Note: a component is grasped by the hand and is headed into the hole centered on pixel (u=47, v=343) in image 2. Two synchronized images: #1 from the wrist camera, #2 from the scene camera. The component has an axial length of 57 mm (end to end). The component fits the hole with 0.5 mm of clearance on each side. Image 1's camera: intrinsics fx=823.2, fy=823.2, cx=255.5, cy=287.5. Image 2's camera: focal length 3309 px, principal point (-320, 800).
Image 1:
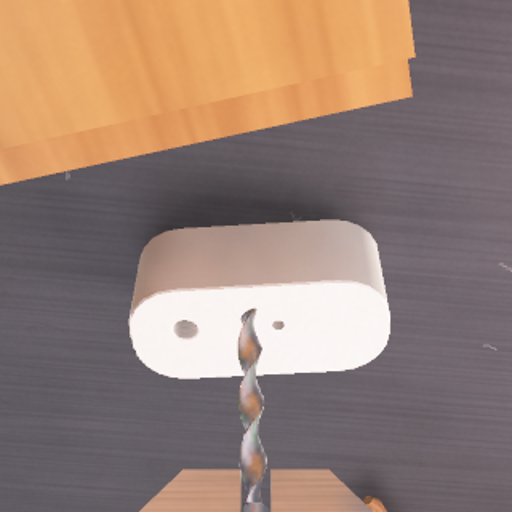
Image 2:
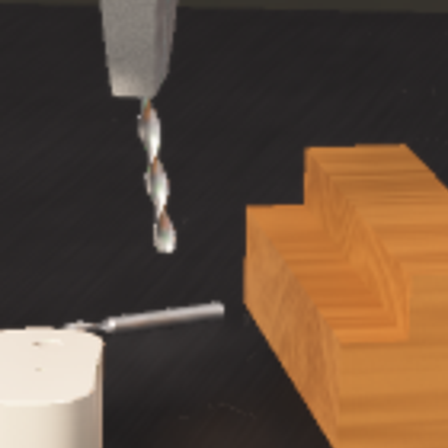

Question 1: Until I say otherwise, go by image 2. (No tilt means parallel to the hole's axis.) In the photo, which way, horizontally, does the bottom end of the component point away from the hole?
Right

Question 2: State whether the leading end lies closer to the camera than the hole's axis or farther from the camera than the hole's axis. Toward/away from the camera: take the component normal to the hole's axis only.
closer

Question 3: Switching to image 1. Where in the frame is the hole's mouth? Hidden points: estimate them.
(185, 330)

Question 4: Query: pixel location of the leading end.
(248, 314)

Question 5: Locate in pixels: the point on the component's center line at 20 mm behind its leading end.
(252, 428)

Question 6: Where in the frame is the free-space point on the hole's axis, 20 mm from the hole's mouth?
(177, 411)

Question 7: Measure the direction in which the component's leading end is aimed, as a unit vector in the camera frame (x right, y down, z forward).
[-0.03, -0.75, 0.66]

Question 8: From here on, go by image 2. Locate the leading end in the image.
(166, 249)

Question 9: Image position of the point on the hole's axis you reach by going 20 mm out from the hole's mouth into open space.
(48, 231)

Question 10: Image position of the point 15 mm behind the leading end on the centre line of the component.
(154, 163)

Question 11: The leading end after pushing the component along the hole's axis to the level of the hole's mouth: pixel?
(163, 364)

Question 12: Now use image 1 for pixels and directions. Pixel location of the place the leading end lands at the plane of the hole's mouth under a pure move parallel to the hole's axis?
(249, 235)
